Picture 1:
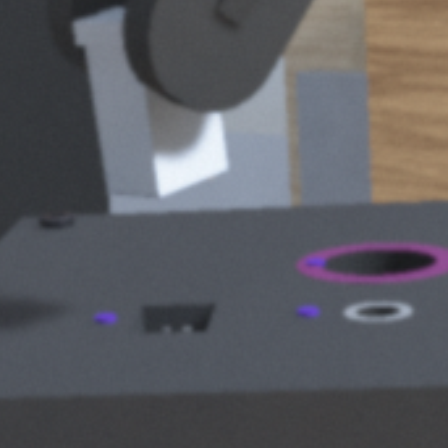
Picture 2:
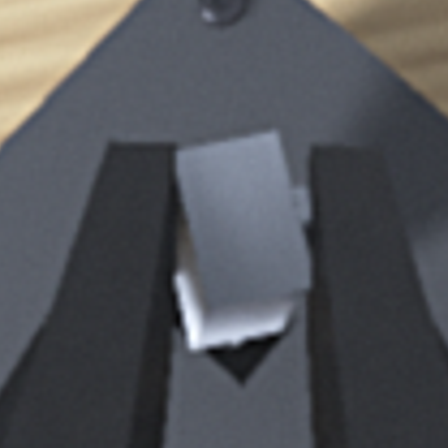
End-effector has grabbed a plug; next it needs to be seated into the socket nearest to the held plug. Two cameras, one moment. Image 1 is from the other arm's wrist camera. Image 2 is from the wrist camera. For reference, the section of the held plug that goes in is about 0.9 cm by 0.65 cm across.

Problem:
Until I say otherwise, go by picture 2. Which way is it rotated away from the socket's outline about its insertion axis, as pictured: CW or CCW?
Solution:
CW
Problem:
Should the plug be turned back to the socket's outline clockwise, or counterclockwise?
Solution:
counterclockwise
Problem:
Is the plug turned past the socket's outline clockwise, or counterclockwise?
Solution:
clockwise
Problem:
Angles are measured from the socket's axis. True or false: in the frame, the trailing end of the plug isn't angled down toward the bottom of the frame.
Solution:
True
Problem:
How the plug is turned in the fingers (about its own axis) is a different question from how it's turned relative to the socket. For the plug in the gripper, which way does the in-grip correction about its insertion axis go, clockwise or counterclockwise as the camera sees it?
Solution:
clockwise
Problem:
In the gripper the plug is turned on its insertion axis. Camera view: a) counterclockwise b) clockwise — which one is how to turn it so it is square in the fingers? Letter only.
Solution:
b
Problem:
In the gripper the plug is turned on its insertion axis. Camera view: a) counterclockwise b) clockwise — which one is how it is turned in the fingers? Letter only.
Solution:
a
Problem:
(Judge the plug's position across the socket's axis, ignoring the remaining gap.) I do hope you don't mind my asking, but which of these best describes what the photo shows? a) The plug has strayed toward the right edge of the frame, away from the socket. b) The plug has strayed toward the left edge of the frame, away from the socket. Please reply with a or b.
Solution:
b
